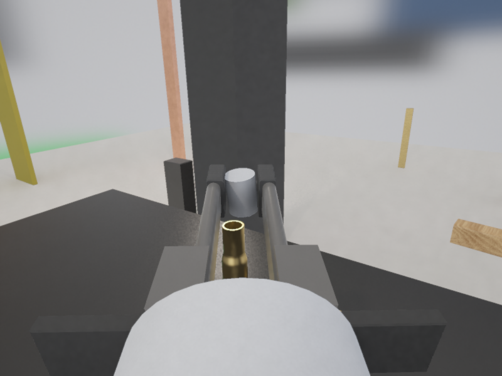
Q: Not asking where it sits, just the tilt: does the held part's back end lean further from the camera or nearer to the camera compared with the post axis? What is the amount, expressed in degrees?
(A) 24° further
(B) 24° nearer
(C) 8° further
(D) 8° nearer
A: D
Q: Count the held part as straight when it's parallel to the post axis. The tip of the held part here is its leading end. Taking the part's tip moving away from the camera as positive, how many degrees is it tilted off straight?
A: 8°
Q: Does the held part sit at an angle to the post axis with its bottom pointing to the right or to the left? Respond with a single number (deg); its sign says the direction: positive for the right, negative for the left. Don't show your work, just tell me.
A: 5
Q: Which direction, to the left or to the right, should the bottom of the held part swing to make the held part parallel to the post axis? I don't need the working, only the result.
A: Left
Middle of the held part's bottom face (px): [243, 209]
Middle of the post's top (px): [233, 225]
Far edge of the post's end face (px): [233, 220]
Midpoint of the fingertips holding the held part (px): [241, 182]
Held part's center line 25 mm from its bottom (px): [239, 175]
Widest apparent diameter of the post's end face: 22 px
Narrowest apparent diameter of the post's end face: 10 px
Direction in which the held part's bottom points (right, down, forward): [0.10, 0.88, 0.47]
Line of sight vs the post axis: 63°
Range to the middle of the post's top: 21.4 cm
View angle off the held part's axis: 59°
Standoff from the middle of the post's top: 11 mm
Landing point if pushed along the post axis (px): [244, 224]
